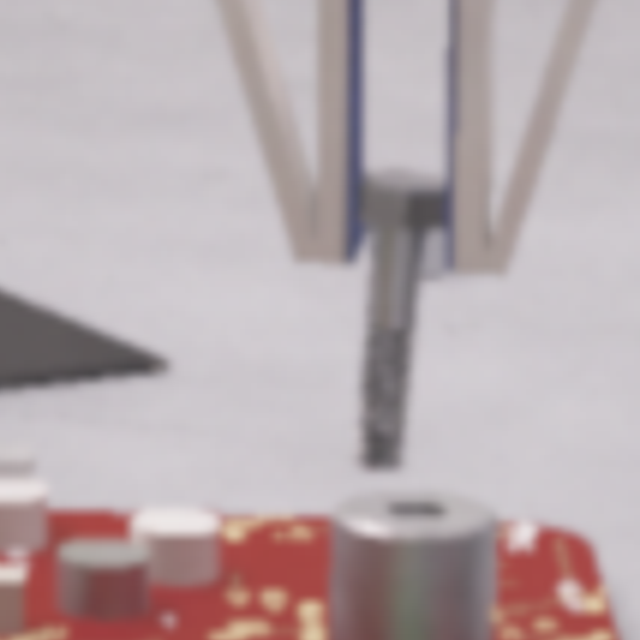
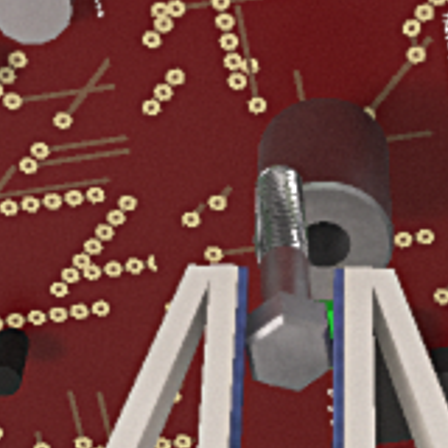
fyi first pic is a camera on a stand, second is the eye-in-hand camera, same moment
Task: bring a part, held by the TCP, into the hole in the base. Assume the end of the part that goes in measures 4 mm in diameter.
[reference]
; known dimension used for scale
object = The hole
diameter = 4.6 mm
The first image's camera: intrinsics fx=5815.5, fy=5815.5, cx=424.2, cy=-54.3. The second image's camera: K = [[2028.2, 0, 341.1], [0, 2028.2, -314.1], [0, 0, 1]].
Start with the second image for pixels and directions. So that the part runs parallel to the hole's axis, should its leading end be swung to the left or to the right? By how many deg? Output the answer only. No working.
Right, 3°
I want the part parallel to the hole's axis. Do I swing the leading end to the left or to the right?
Right
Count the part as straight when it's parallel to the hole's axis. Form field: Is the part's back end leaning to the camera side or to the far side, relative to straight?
The back end leans 2° to the far side.
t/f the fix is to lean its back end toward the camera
true
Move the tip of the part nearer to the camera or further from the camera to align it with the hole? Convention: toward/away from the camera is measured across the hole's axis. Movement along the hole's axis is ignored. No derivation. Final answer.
Further
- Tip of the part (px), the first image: (377, 465)
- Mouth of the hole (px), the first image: (416, 510)
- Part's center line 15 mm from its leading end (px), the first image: (396, 267)
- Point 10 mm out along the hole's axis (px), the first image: (421, 374)
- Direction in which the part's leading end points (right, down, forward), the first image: [-0.09, 0.97, 0.20]
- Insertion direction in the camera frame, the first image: [-0.04, 0.99, 0.16]
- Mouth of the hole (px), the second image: (323, 244)
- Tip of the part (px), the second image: (279, 183)
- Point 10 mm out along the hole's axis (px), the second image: (323, 317)
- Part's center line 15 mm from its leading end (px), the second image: (286, 298)
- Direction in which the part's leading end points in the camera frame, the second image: [-0.07, -0.36, 0.93]
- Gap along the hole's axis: 1.3 mm
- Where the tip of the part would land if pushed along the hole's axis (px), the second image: (279, 175)
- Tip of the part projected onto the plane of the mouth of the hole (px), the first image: (376, 482)
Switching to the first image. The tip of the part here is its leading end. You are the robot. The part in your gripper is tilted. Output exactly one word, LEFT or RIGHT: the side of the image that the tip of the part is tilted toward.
LEFT
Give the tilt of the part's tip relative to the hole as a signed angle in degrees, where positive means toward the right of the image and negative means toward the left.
-3°
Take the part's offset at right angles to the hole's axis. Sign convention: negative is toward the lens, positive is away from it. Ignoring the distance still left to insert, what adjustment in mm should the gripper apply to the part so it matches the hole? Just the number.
-7.3
